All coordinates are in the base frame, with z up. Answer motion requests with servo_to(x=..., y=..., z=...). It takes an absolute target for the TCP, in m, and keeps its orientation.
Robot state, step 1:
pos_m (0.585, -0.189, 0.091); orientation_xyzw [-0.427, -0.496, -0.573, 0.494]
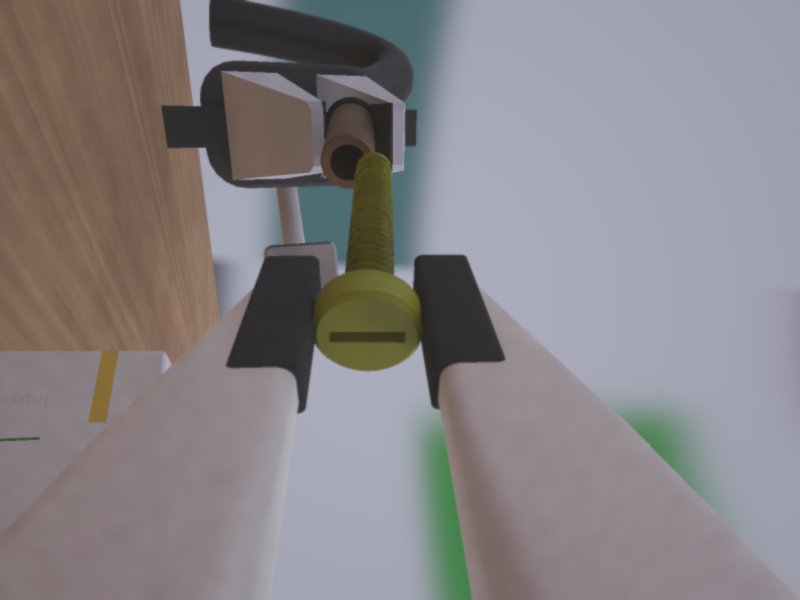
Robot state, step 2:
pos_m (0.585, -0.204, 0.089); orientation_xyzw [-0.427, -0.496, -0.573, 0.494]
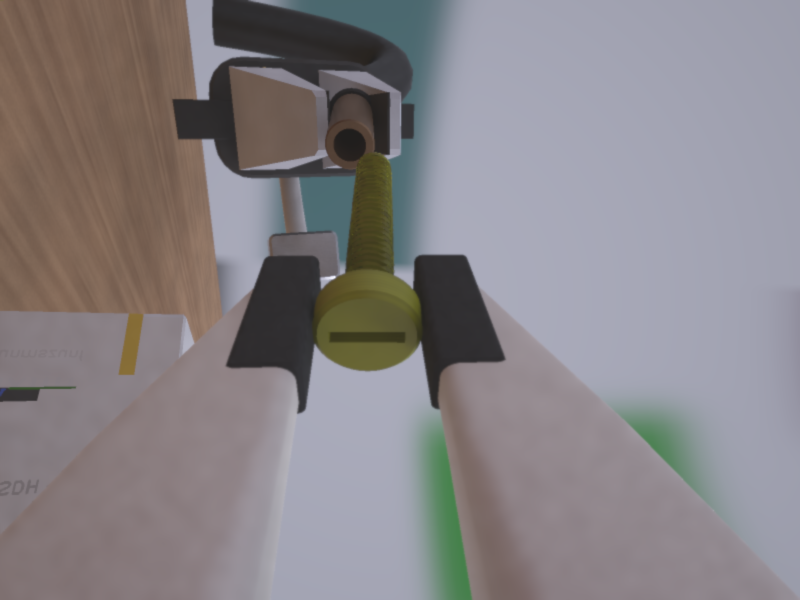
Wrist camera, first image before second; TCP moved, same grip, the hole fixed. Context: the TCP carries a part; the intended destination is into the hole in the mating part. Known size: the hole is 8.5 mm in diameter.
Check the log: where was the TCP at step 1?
(0.585, -0.189, 0.091)

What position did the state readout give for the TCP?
(0.585, -0.204, 0.089)

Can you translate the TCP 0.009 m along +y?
servo_to(x=0.585, y=-0.195, z=0.089)
